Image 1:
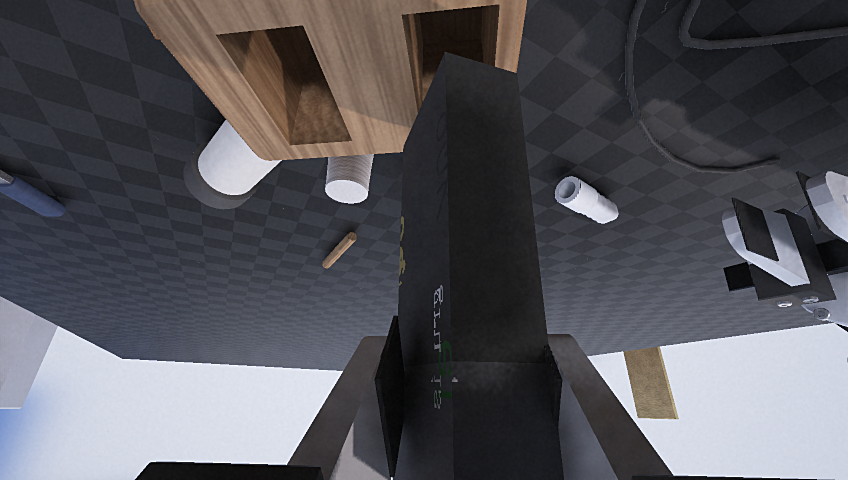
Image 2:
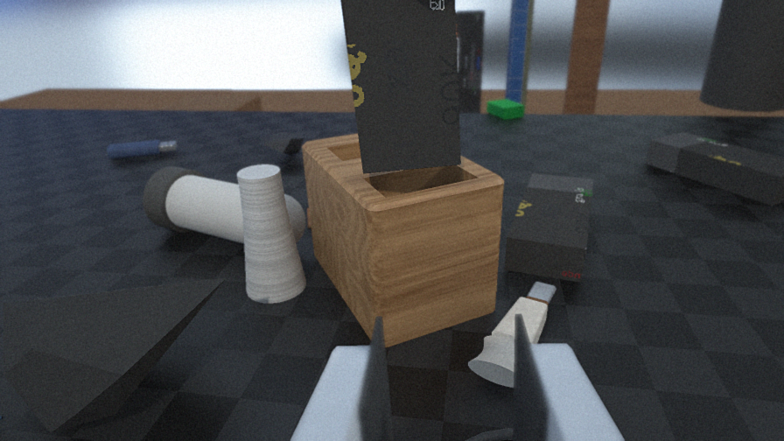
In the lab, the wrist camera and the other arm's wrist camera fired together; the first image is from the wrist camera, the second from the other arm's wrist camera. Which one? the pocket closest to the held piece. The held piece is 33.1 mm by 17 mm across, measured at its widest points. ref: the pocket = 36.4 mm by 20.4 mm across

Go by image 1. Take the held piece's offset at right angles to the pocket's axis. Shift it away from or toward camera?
Toward

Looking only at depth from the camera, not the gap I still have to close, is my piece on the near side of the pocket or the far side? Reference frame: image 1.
It's on the far side.

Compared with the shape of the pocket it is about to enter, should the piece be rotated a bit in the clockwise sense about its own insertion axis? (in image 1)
No

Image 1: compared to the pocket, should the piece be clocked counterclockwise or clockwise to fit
counterclockwise

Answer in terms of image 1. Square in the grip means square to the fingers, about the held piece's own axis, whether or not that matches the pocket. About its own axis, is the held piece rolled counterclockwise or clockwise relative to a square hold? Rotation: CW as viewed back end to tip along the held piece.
clockwise

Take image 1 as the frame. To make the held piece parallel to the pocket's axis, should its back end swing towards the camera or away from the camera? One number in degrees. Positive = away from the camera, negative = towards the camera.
-4

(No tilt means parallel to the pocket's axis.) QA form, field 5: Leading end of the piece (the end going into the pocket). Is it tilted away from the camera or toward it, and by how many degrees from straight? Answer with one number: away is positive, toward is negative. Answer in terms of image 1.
-4°
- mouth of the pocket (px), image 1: (453, 83)
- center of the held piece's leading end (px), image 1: (452, 114)
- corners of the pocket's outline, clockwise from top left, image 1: (401, 14), (499, 4), (489, 131), (421, 136)
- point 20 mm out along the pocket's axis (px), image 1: (455, 144)
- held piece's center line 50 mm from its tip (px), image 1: (458, 309)
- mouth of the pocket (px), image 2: (420, 178)
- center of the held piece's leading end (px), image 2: (410, 160)
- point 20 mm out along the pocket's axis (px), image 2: (419, 123)
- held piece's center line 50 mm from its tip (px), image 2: (398, 7)
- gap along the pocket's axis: 7.1 mm
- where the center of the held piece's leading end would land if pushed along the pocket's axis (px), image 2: (411, 179)
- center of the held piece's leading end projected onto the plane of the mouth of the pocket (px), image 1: (451, 94)
